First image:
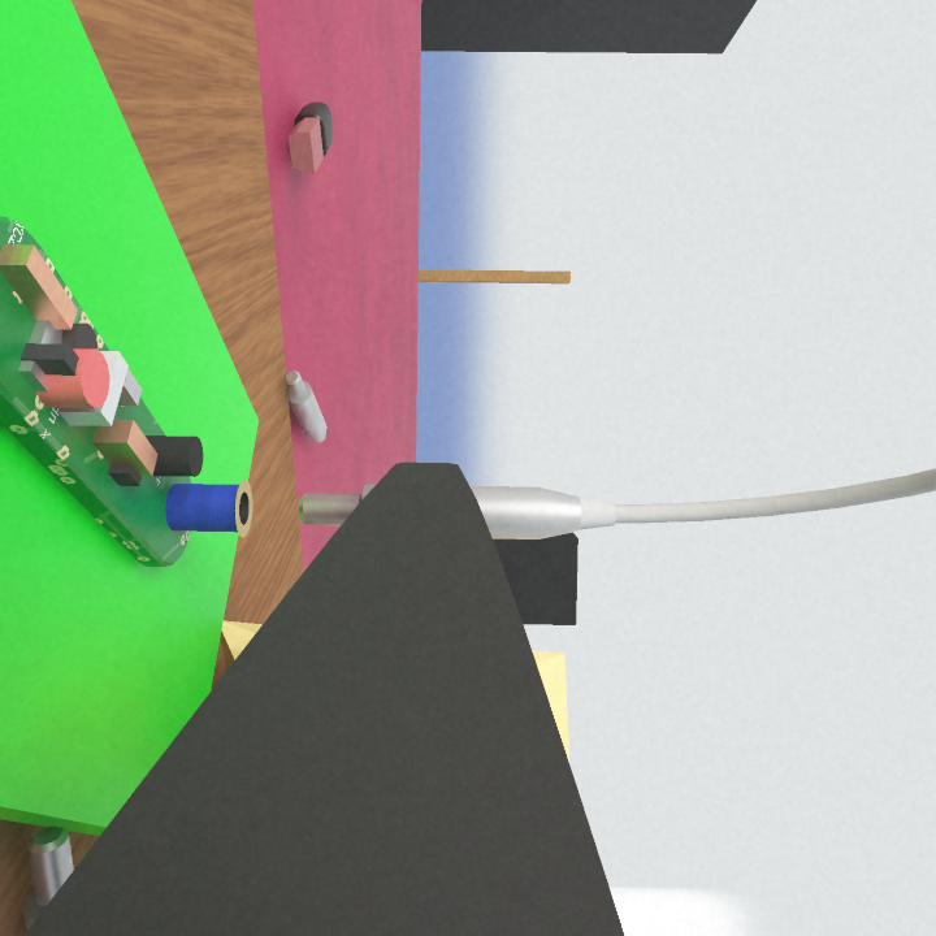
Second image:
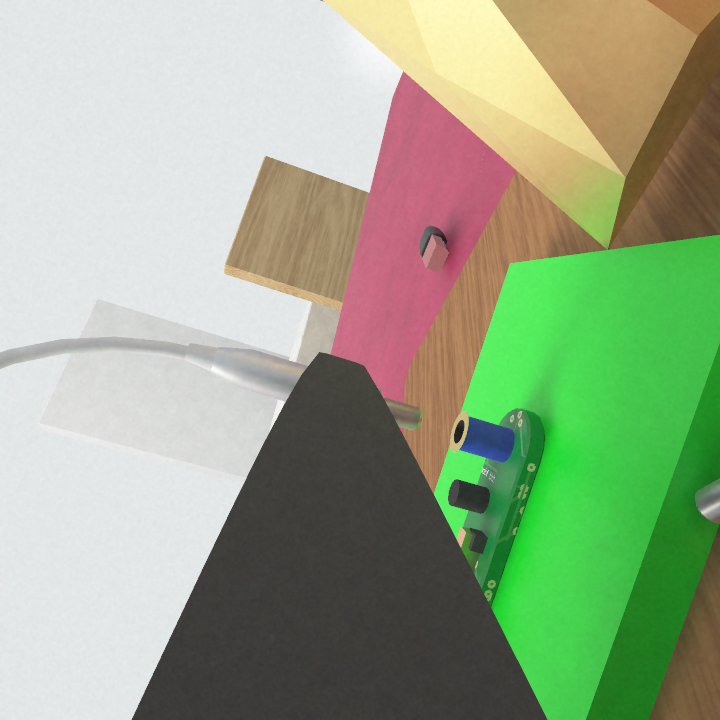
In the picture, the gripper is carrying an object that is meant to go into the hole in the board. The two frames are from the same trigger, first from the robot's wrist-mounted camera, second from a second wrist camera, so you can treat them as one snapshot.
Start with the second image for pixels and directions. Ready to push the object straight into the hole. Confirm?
Yes. It's lined up and straight, so push it straight in.
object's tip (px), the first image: (301, 509)
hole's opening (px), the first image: (244, 508)
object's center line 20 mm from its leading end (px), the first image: (417, 511)
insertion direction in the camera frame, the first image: [-1.00, -0.02, 0.02]
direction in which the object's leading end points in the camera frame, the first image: [-1.00, -0.02, 0.02]
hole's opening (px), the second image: (459, 431)
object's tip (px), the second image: (419, 420)
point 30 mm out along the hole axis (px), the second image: (336, 395)
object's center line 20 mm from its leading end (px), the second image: (336, 395)
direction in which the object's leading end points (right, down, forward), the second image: [0.94, 0.29, 0.16]
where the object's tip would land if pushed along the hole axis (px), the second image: (459, 431)
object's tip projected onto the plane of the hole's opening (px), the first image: (243, 508)
